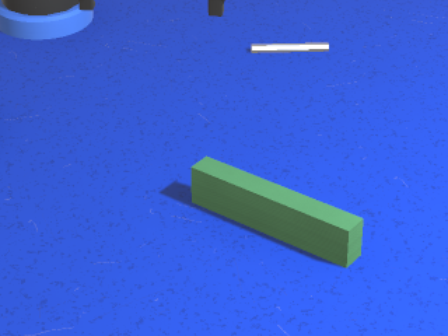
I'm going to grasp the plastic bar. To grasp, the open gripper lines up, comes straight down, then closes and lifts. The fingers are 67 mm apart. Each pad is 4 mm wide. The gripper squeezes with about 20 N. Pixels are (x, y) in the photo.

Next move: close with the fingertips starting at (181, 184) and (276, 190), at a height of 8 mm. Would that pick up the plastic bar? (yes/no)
no
